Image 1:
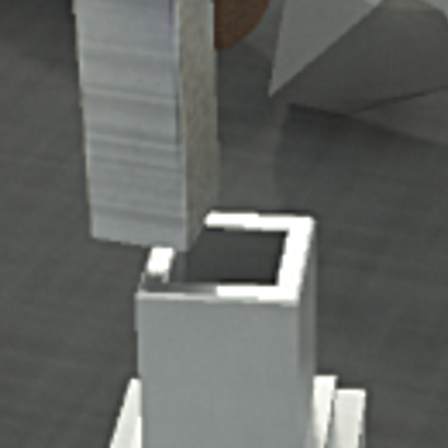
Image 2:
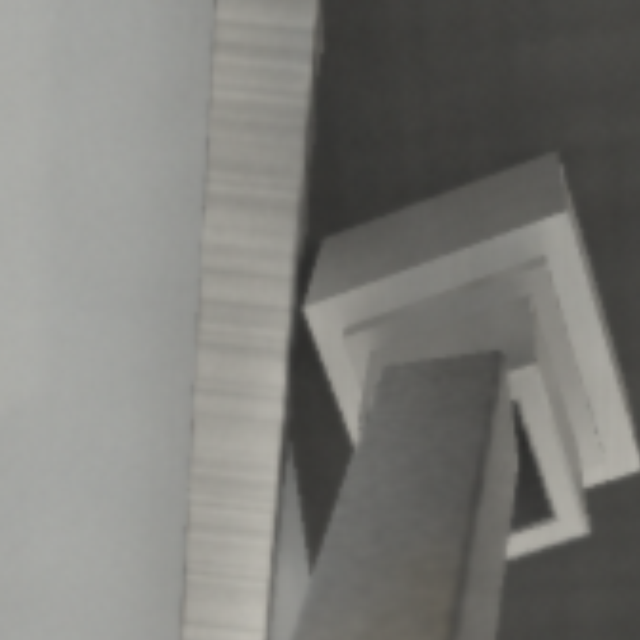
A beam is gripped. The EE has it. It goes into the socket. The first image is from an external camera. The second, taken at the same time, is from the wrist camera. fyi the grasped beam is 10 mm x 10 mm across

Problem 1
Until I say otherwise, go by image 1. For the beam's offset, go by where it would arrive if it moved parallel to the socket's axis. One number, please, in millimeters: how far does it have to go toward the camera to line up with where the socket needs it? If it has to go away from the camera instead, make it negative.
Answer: +1.4 mm
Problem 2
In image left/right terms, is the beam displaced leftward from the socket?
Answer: Yes
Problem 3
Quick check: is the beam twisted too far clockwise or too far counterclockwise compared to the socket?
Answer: clockwise
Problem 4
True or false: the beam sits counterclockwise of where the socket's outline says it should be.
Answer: False.
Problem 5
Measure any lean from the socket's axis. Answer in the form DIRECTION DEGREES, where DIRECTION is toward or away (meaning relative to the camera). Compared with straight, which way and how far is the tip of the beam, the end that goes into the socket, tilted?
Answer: away 4
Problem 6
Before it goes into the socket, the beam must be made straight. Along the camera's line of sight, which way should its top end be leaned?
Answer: Away from the camera
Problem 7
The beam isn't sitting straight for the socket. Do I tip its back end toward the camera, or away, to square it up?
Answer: Away
